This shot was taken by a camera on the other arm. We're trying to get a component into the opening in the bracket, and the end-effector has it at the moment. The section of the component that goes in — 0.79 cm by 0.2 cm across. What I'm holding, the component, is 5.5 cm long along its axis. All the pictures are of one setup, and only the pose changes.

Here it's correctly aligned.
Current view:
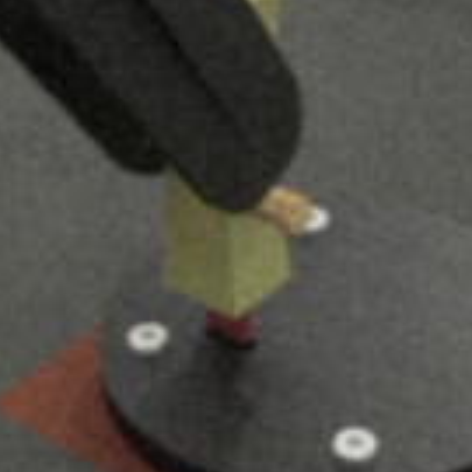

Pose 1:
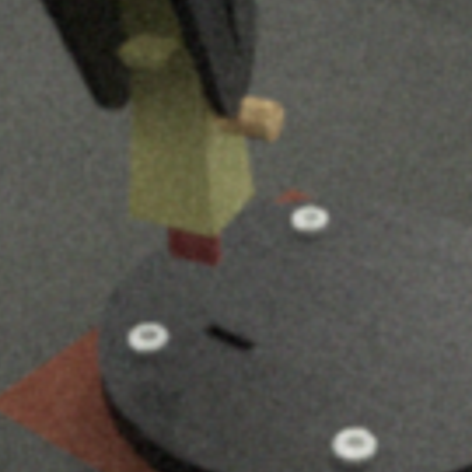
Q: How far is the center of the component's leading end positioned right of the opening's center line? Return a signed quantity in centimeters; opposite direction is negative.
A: -0.44
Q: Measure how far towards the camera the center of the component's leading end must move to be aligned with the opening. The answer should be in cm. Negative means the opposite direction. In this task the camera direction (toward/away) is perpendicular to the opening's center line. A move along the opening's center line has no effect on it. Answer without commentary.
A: 0.52
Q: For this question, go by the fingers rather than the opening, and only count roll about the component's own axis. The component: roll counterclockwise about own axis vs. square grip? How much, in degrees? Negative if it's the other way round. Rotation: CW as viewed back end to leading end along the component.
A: -13
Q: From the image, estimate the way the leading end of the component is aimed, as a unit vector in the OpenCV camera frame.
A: [0.13, 0.81, 0.57]

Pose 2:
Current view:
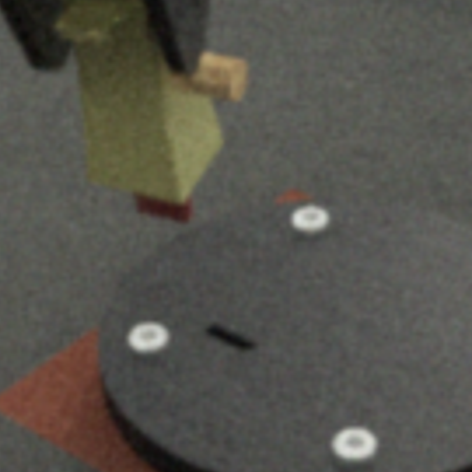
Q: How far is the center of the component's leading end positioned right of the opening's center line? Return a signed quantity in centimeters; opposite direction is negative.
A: -0.79
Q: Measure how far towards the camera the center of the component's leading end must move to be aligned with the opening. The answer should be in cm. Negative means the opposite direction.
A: -0.75
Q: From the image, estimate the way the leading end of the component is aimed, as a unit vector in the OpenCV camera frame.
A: [0.21, 0.69, 0.70]
